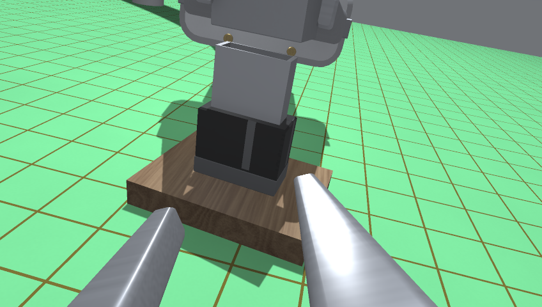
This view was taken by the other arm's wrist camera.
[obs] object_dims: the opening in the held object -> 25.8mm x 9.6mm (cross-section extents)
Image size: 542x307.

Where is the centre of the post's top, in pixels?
(257, 51)
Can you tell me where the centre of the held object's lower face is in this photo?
(263, 31)
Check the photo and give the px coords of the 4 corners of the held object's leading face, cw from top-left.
(210, 24), (233, 22), (315, 38), (301, 43)
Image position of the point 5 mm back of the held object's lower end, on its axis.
(265, 14)
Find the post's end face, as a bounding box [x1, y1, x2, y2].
[215, 41, 297, 62]
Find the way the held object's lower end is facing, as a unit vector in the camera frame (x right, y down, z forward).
[-0.13, 0.89, 0.44]
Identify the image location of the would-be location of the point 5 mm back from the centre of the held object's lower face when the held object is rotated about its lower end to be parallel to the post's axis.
(266, 14)
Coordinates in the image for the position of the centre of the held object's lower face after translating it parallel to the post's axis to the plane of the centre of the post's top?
(261, 50)
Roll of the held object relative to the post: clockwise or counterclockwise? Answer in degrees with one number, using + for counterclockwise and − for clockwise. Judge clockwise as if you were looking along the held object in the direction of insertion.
-6
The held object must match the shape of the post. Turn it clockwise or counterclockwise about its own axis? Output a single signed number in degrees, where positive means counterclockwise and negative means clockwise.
6
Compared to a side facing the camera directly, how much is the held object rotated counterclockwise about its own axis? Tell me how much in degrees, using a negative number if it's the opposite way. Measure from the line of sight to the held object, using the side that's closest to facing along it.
-25
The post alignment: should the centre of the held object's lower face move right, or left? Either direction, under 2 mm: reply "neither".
neither
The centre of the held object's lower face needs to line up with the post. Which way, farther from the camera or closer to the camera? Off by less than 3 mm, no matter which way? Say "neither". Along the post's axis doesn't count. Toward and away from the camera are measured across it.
neither
